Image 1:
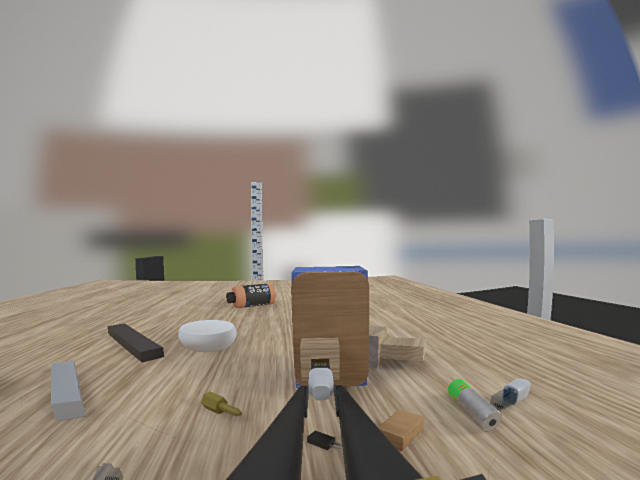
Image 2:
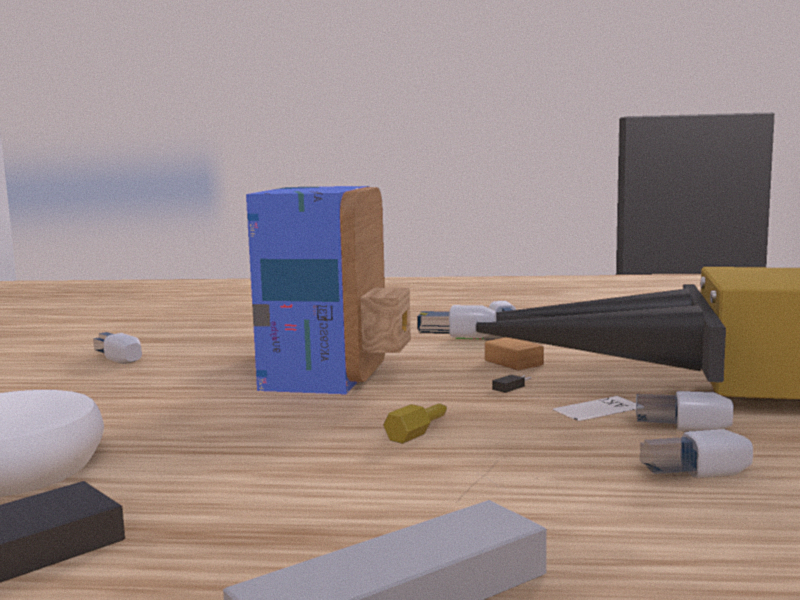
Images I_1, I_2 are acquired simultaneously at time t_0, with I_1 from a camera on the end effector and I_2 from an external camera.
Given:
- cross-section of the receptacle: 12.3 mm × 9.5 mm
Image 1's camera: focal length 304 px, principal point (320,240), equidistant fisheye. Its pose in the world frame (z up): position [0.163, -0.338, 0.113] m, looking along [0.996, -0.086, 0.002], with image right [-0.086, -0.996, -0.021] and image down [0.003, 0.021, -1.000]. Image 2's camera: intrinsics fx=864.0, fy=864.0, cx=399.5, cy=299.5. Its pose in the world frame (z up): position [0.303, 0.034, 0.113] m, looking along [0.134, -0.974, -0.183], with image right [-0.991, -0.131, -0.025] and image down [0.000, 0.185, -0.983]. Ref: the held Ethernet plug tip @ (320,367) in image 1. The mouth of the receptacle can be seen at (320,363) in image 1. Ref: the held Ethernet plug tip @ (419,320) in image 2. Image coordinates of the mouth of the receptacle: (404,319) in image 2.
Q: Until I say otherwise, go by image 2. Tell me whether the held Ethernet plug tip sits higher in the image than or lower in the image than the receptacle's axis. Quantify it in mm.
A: Lower, 0.2 mm
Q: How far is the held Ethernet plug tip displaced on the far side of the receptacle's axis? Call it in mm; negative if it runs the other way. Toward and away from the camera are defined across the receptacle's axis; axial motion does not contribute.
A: 0.2
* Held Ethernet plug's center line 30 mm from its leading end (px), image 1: (321,389)
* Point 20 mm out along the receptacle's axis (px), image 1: (320,376)
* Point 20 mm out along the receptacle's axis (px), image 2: (447,320)
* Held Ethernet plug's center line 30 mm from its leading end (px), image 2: (484,321)
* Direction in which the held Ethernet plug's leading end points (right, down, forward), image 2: [-0.98, -0.01, 0.21]
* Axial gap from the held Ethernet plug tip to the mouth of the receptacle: 6.7 mm
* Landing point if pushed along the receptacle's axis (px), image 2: (404,320)
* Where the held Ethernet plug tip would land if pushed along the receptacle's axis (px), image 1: (320,363)
